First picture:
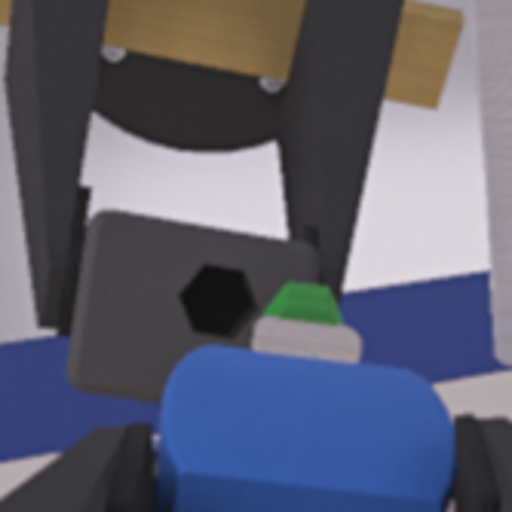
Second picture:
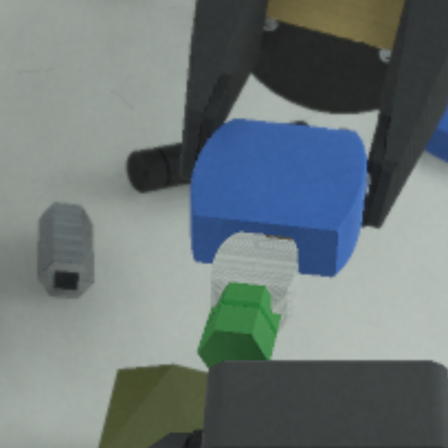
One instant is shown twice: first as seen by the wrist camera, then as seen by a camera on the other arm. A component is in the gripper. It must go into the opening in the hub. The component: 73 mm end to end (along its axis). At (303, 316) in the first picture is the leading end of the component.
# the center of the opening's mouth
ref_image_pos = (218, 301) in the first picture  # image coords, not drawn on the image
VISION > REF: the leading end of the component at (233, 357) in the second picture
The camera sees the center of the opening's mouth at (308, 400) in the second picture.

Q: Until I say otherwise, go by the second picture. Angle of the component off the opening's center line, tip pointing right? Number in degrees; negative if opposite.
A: -7
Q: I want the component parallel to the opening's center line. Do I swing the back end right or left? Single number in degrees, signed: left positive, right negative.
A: 7
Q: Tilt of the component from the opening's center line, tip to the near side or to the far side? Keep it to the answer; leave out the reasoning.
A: Near side
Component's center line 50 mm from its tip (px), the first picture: (304, 443)
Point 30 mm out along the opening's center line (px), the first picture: (239, 313)
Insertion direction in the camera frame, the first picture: [-0.17, -0.15, 0.97]
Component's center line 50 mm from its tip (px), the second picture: (278, 200)
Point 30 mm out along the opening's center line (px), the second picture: (310, 254)
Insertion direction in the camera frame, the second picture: [0.00, 0.83, -0.56]
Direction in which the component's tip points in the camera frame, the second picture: [-0.10, 0.66, -0.74]
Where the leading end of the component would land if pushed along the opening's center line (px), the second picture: (230, 399)
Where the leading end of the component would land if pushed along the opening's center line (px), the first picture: (296, 313)
